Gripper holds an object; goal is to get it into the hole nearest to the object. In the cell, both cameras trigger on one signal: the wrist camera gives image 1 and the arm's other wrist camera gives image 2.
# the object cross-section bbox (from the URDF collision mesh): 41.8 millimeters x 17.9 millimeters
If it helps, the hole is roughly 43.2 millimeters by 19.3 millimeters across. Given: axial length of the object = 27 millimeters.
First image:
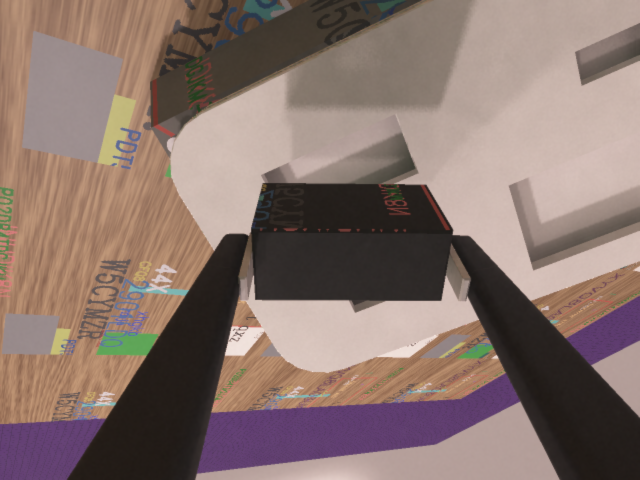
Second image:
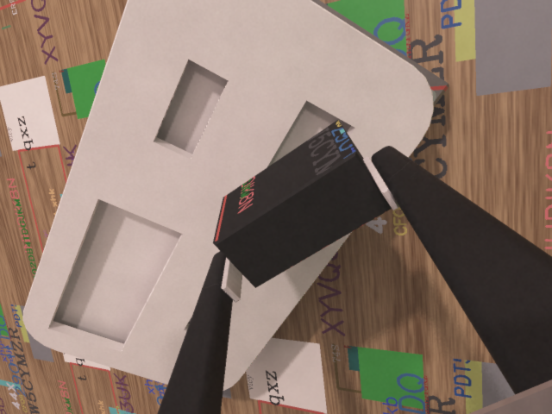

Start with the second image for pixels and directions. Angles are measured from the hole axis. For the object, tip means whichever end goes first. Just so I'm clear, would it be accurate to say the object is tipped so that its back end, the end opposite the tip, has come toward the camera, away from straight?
Yes
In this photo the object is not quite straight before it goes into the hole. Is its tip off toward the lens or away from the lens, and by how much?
Away from the lens, 2.0°
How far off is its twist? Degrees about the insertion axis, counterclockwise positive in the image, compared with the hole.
-25.4
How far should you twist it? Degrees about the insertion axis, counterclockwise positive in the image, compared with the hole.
+25.4
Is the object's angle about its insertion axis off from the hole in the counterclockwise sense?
No.
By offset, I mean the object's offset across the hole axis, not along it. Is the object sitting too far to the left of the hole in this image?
Yes
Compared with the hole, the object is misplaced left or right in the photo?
Left
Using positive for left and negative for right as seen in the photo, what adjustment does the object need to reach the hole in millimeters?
-1.9 mm
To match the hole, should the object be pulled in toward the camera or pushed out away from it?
Pushed out
